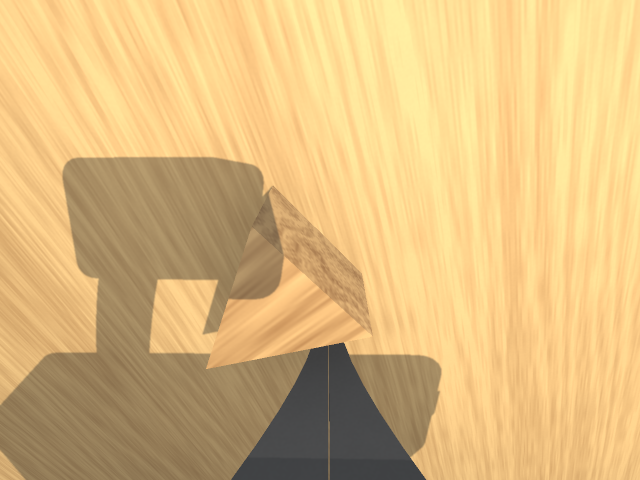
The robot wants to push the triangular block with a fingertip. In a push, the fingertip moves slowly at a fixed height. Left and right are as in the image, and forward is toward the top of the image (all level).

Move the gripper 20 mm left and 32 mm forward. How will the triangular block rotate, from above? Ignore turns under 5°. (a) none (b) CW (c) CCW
b
